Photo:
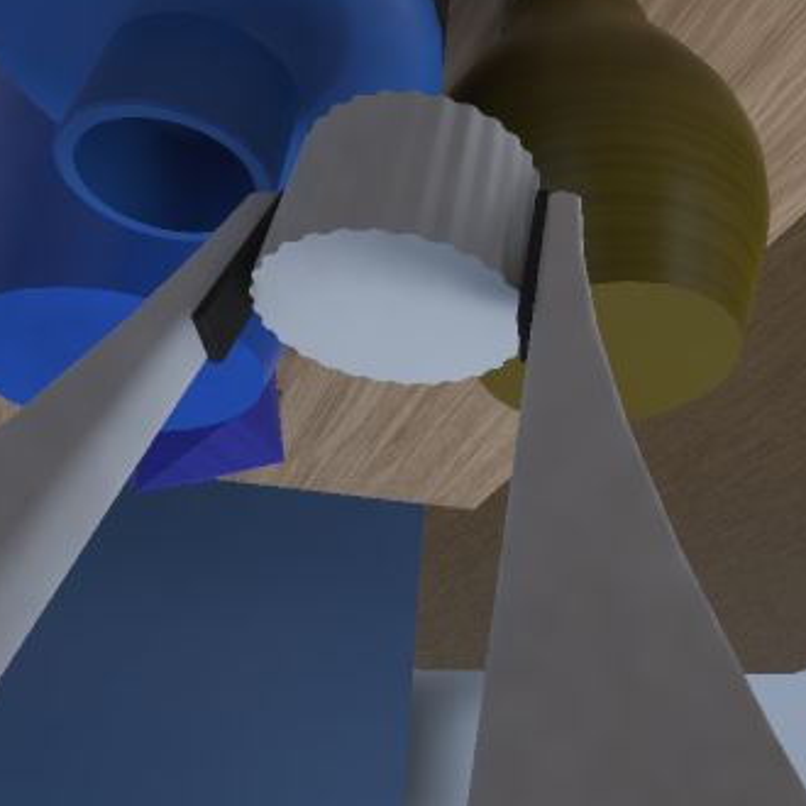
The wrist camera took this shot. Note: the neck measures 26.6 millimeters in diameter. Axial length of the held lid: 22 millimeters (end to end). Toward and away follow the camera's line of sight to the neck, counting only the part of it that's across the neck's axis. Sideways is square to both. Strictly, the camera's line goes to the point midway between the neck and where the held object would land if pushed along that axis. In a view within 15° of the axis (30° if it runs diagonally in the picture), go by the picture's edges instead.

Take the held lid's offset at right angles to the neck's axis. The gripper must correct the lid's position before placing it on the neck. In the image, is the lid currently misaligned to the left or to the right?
To the right

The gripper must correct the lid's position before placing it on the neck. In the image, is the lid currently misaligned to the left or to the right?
To the right

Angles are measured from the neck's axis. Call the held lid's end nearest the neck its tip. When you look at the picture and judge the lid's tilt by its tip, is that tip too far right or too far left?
The tip is too far right.

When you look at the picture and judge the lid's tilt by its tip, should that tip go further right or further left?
The tip should go further left.

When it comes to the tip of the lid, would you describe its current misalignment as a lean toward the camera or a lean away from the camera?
Toward

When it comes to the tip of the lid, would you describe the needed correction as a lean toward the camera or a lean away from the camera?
Away

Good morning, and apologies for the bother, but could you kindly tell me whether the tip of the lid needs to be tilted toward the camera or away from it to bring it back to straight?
Away
